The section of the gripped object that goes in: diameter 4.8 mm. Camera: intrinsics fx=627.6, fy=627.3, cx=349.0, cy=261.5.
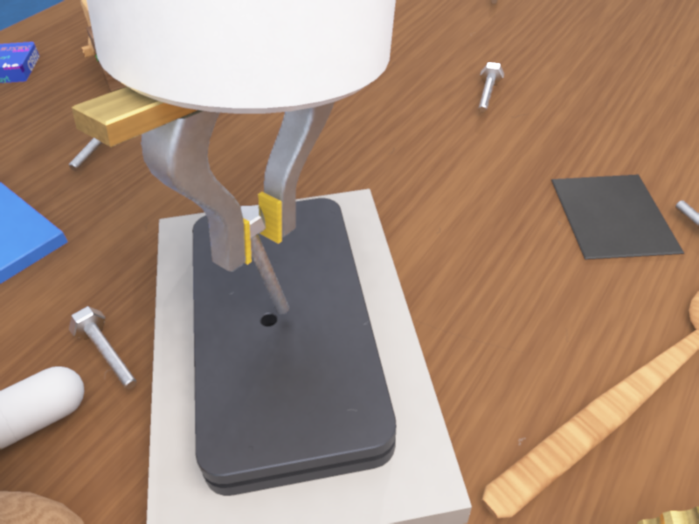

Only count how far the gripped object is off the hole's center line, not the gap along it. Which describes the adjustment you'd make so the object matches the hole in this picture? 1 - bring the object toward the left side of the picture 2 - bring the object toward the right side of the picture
1

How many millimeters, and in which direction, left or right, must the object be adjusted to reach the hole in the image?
5.7 mm, left

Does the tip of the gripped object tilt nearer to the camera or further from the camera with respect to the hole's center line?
nearer

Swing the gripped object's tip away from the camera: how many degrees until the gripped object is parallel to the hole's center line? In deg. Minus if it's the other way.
11

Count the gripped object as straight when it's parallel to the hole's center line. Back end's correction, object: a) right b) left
a

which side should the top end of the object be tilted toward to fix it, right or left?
right
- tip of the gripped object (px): (283, 310)
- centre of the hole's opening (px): (268, 319)
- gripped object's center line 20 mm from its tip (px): (264, 267)
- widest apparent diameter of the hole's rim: 17 px
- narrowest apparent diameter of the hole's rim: 13 px
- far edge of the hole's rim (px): (267, 313)
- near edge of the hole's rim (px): (269, 325)
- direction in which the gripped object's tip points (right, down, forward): [0.25, 0.77, 0.59]
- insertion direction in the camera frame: [0.03, 0.69, 0.72]
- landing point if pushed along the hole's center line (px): (284, 317)
